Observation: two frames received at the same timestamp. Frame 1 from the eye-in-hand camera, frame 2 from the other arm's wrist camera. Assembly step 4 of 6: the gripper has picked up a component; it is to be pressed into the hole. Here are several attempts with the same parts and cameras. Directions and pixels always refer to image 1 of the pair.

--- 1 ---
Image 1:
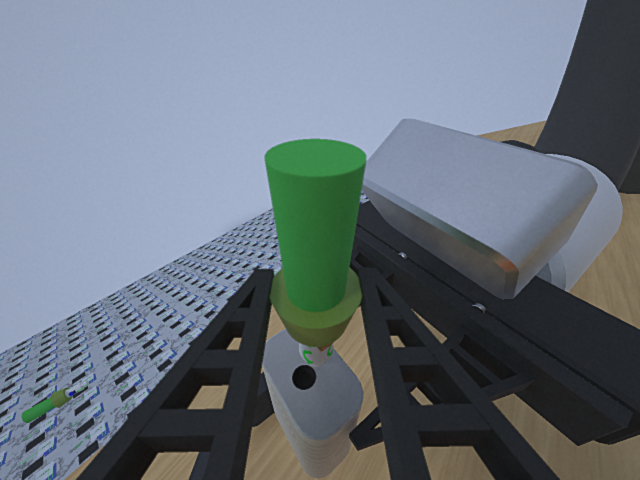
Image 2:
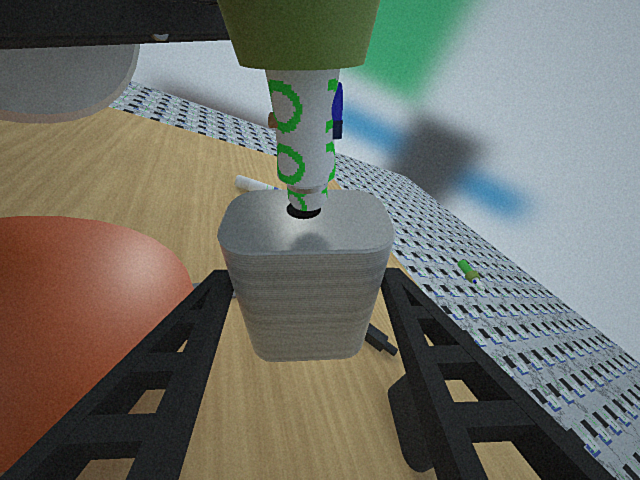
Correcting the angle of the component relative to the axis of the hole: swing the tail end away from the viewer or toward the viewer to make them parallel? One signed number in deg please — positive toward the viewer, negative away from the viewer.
-2
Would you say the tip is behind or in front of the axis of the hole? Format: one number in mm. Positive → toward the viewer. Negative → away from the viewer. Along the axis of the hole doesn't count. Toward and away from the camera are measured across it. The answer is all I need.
-3
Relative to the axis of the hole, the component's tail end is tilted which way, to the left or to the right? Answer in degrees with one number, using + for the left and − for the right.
0
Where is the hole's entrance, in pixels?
(304, 376)
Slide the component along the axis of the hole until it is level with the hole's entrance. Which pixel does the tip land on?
(316, 364)
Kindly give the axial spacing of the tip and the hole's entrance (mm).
5

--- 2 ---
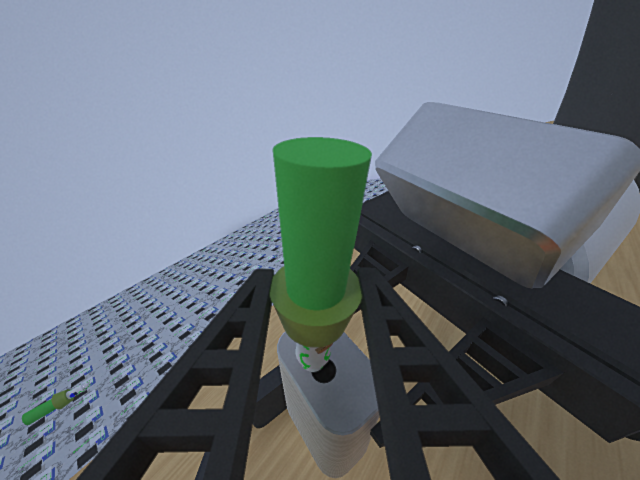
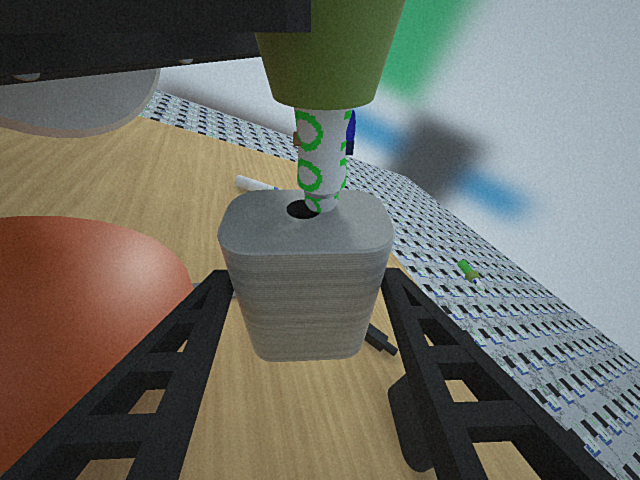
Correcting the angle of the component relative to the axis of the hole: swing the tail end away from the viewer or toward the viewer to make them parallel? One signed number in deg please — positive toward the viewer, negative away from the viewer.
0
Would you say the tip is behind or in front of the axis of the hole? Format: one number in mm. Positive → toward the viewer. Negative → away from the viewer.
-2
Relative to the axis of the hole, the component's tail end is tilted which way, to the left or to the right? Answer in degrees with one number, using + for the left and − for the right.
-2
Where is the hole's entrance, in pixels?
(323, 369)
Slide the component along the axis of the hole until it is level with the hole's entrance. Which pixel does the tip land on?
(312, 362)
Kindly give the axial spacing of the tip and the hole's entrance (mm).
0

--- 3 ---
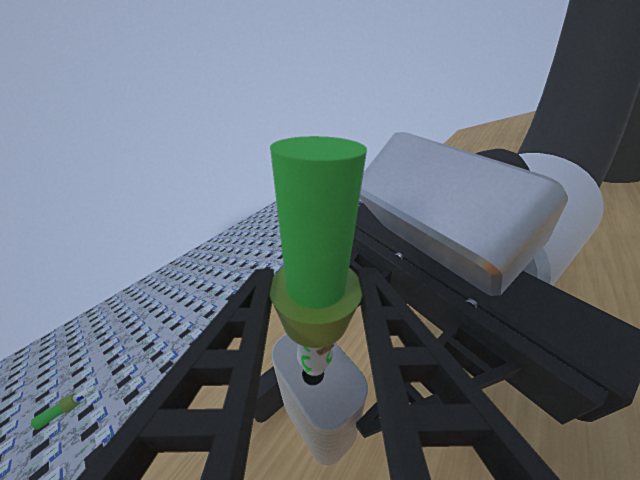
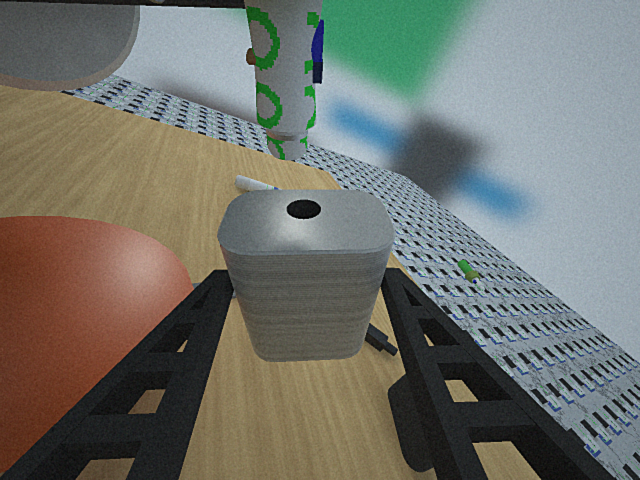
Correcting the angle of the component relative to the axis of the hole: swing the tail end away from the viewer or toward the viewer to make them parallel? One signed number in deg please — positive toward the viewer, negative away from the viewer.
+4
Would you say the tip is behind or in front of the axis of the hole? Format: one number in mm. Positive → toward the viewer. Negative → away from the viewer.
+3
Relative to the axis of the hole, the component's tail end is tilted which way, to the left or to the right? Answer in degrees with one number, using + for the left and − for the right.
-2
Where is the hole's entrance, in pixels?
(313, 373)
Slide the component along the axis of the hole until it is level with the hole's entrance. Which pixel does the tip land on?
(315, 382)
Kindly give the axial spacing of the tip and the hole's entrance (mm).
11

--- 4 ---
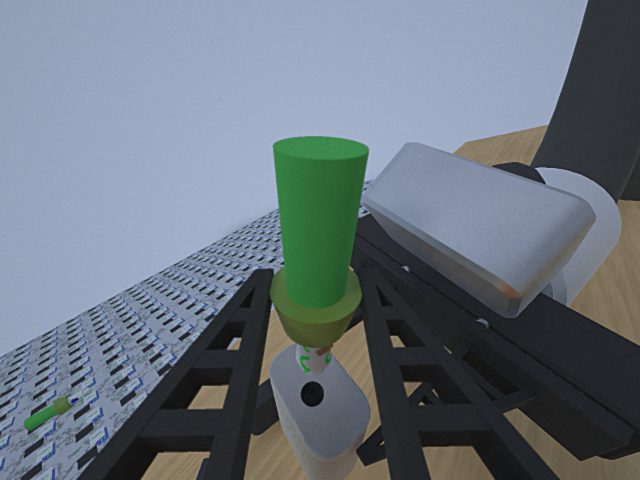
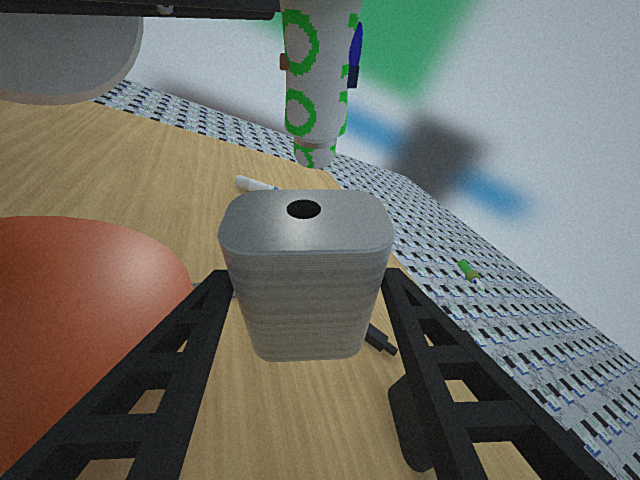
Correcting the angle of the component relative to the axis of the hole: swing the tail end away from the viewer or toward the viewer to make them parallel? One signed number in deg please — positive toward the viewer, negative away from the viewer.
+3
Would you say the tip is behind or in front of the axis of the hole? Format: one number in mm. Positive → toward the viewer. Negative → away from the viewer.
-2
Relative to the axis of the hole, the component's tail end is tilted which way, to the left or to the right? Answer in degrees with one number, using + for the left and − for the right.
-2
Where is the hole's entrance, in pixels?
(312, 393)
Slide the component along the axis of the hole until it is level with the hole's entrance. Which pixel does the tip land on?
(313, 384)
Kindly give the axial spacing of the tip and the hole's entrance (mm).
11
